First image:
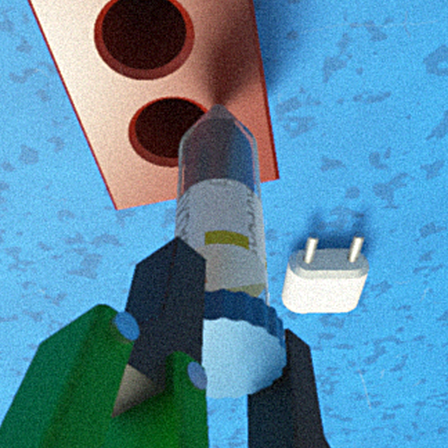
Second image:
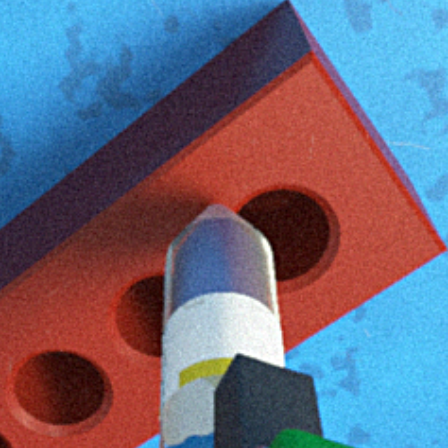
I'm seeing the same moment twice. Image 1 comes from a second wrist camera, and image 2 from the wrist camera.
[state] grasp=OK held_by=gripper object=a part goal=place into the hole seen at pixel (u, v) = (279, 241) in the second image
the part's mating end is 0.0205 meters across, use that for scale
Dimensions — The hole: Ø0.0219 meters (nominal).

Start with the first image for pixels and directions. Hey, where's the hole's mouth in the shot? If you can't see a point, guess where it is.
[172, 133]
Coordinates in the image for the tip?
[218, 112]
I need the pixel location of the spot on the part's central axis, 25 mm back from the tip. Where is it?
[218, 167]
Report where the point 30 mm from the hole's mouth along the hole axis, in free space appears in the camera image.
[175, 207]
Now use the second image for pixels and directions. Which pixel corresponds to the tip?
[217, 214]
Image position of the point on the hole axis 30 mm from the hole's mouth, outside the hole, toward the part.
[297, 313]
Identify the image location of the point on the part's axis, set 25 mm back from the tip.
[219, 284]
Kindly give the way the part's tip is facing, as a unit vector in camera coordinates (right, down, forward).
[0.03, -0.68, 0.73]
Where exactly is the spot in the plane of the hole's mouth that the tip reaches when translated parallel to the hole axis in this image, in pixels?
[216, 209]
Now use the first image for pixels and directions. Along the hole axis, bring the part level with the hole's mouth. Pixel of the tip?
[217, 106]
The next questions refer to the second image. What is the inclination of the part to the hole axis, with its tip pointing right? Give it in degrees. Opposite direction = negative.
3
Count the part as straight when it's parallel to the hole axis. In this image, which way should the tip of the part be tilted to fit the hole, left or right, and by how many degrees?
Left, 3 degrees
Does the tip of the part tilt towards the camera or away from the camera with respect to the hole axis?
Towards
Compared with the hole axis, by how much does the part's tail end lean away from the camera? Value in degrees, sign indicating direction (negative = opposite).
5
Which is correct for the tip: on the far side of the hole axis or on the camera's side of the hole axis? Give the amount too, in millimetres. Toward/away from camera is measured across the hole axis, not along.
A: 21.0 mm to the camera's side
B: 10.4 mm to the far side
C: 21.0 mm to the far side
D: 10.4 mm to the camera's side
D
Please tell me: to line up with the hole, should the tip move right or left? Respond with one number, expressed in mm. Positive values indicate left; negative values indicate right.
-11.8
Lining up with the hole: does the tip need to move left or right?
Right
